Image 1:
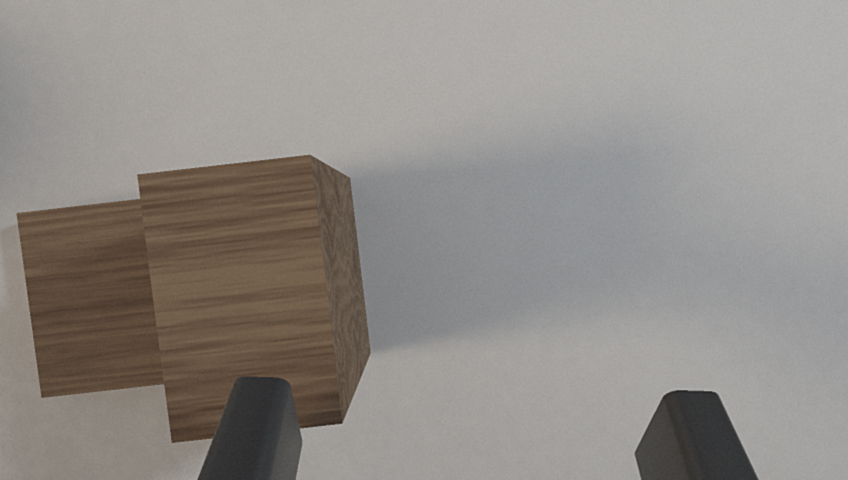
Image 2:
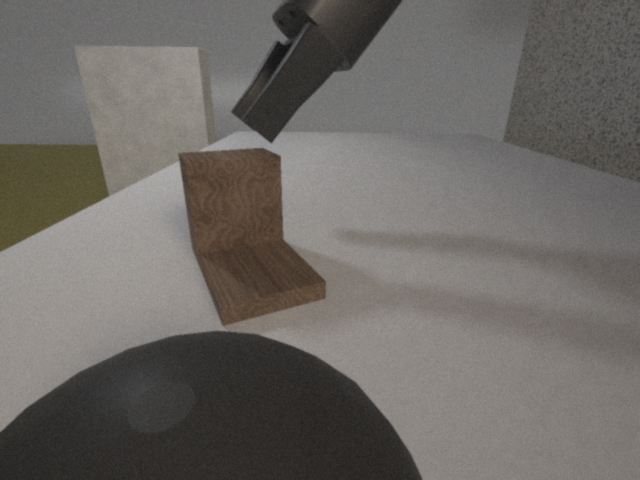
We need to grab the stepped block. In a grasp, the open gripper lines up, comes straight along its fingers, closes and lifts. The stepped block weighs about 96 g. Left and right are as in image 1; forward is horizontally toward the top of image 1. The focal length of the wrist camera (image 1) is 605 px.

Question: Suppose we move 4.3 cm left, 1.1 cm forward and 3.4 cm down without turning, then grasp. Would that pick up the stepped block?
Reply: Yes.

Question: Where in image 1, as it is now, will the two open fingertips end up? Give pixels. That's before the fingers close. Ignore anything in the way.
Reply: [146, 325] and [415, 333]

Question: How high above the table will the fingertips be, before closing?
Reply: 4.3 cm
